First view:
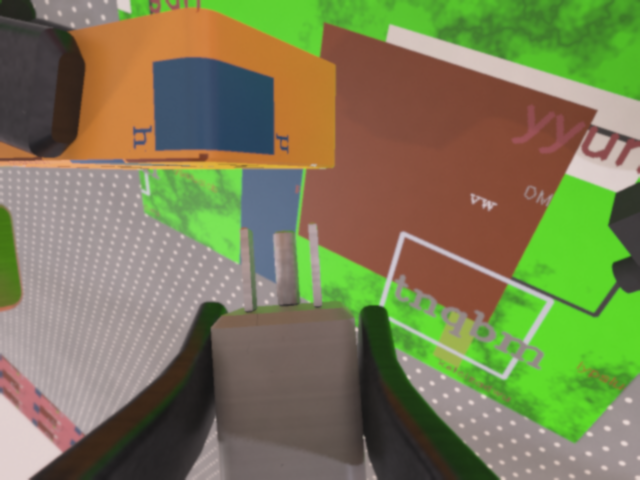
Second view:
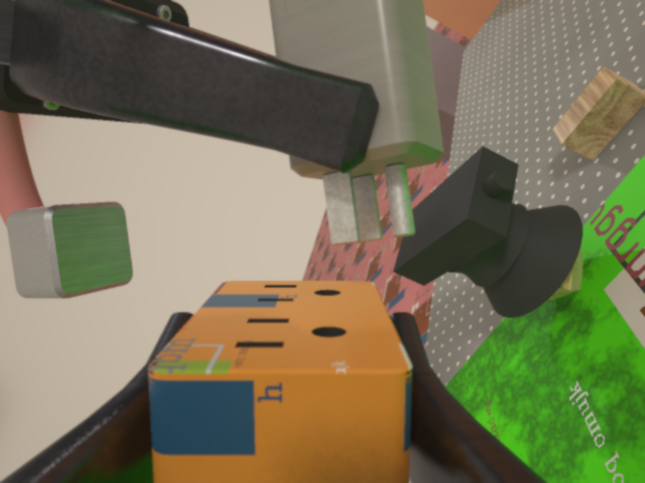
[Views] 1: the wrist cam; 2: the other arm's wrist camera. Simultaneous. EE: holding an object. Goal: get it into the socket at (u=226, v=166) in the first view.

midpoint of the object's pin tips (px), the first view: [281, 228]
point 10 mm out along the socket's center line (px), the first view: [227, 225]
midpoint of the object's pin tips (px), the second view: [379, 239]
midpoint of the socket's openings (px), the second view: [301, 292]
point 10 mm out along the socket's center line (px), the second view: [300, 248]
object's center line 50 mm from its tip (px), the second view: [349, 17]
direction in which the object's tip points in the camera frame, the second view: [0.13, 0.99, -0.02]
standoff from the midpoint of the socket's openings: 12 mm
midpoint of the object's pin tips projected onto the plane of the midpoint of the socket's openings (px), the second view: [378, 292]
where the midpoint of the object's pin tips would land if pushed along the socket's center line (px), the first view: [281, 168]

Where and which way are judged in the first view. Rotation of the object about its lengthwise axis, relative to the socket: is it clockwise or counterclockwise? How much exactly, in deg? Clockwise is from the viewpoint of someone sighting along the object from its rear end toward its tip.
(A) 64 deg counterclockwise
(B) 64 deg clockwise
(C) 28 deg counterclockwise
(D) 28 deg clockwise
D

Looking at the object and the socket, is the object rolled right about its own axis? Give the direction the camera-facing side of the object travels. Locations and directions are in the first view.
yes

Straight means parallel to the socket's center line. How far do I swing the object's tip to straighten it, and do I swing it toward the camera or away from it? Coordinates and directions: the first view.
11°, toward the camera

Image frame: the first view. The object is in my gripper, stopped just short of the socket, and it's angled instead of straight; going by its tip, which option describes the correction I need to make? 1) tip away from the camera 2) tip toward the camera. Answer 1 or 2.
2

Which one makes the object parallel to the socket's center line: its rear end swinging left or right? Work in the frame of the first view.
left

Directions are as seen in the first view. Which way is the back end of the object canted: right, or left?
It's canted right.

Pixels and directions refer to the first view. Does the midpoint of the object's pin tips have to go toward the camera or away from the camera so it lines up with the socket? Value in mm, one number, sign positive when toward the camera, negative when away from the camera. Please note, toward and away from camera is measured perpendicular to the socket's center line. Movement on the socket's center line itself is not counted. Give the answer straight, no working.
14

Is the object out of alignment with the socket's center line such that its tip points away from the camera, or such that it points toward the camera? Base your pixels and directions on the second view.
toward

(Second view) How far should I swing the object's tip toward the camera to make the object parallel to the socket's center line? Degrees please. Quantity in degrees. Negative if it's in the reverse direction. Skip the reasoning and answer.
-9
